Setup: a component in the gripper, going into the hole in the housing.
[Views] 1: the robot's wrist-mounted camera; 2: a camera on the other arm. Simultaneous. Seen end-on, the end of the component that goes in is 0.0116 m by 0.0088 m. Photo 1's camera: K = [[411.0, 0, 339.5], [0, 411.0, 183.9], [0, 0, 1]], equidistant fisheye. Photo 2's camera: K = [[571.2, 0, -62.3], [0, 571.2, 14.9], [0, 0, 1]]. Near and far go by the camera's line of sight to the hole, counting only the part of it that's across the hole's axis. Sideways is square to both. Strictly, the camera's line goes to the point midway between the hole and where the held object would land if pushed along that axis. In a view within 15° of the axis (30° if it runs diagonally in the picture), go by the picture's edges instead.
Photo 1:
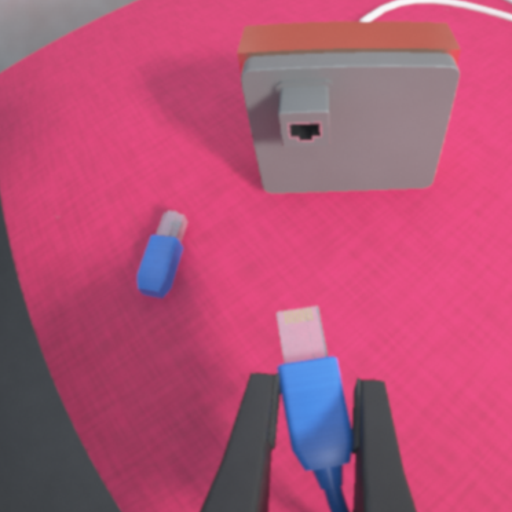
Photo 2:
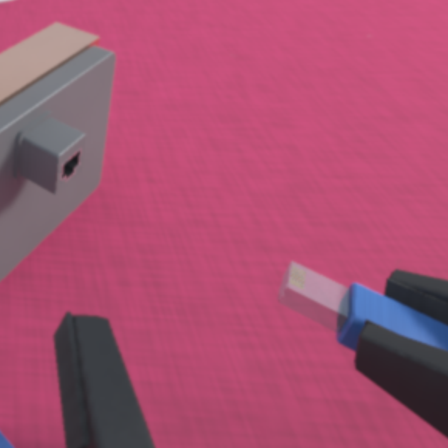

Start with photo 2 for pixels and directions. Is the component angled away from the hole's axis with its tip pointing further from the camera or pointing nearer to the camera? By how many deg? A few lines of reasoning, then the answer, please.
If it were straight, the component would be seen about 86° from end-on
It's seen about 97° from end-on
Its tail end leans 97 - 86 = 11° further from the camera, so its tip points nearer to the camera
=> Nearer, 11 degrees
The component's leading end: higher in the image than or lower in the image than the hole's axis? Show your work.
Tip at (284, 281), hole at (71, 164)
Gap along the axis ≈ 73.1 mm
Pushed straight in, it lands at (68, 167)
Its miss has a component of 4.2 px toward the bottom of the picture
Scale that way ≈ 2.7 px/mm
Offset = 4.2 / 2.7 = 1.6 mm
=> Lower
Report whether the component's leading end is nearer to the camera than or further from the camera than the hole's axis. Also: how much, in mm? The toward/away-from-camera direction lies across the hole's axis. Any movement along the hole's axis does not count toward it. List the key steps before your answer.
Photo 2: tip at (284, 281), hole at (71, 164)
Photo 1: tip at (297, 311), hole at (304, 130)
Let g be the gap along the axis, d the offset away from photo 2's camera, and s the offset downward in photo 2
s ≈ 1.6 mm
In photo 2 it looks 67.3 mm out along the axis: 0.92 g + 0.38 d = 67.3
In photo 1 it looks -1.6 mm across the axis (right is positive): 0.79 d - 0.62 s = -1.6
Solving: g = 73.5 mm, d = -0.8 mm
=> Nearer, 0.8 mm
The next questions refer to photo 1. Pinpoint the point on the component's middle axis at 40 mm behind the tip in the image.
(324, 451)
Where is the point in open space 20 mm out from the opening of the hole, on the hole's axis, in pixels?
(304, 168)
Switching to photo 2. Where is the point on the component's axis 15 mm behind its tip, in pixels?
(344, 311)
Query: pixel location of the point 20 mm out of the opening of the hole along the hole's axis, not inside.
(120, 189)
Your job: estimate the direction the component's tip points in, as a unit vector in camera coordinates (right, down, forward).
[-0.81, -0.33, 0.49]
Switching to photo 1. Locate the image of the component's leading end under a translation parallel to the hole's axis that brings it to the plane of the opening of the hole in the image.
(300, 131)
